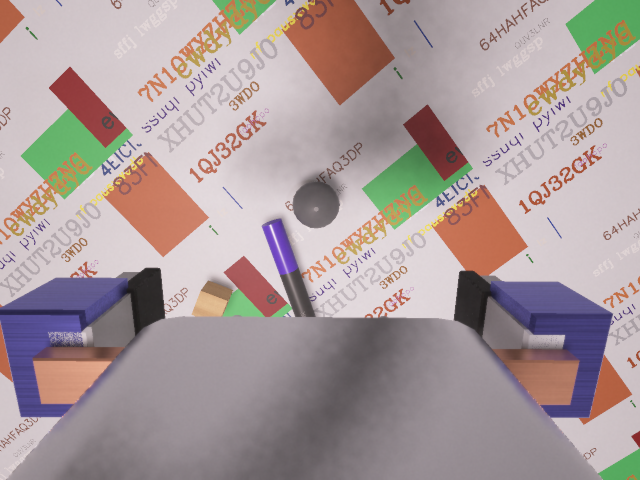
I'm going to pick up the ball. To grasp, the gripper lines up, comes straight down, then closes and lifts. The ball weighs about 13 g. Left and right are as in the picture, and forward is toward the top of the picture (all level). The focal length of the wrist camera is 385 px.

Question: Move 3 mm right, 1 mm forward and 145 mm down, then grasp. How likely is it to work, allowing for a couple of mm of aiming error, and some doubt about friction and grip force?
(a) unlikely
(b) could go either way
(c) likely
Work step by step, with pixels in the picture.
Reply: Open fingertips: (242, 217) and (387, 219)
Their height above the table: 20 mm
Way in: clear.
The fingers overlap it by 14 mm from their tips.
Width at the pads: 33 mm
Once gripped, the pads press on it about 10° from head-on.
Weight: about 13 g
Center of mass: (316, 204), 7 mm horizontally from the middle of where it's gripped
The pads can hold that.
Answer: c

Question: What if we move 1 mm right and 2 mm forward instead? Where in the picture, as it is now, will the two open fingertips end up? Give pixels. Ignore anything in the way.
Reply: (167, 295) and (459, 297)

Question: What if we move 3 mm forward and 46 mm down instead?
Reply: (200, 254) and (421, 256)

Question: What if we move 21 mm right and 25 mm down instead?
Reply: (235, 275) and (481, 277)

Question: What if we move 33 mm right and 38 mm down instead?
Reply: (269, 265) and (497, 268)

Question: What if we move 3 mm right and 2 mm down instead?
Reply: (174, 298) and (461, 300)

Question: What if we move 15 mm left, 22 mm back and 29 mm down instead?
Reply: (158, 320) and (393, 322)

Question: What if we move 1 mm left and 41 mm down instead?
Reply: (195, 264) and (422, 266)

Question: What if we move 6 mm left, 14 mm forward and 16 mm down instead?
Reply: (159, 250) and (427, 253)
